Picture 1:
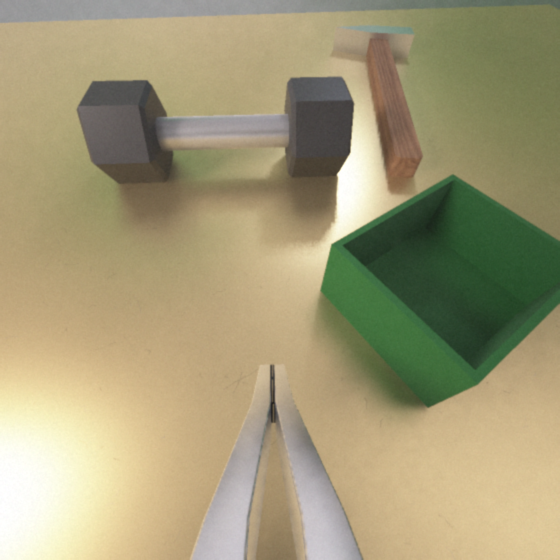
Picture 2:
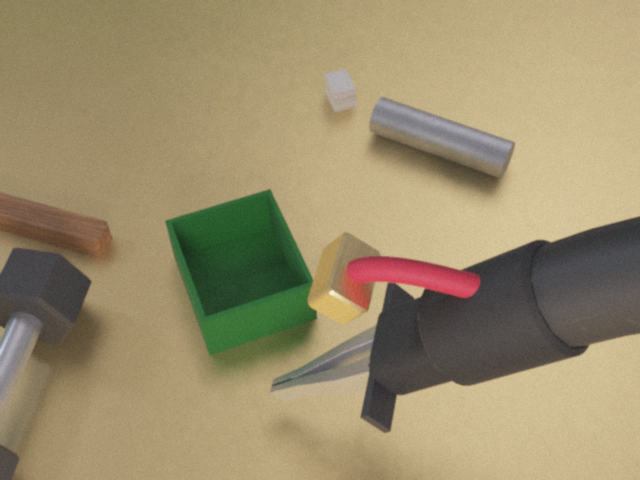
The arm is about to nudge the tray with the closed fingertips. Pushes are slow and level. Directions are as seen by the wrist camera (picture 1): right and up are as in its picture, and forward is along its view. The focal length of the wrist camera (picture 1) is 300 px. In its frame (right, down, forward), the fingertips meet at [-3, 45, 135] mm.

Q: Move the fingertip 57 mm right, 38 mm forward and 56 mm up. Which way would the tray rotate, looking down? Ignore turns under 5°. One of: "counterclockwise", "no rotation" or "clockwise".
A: clockwise
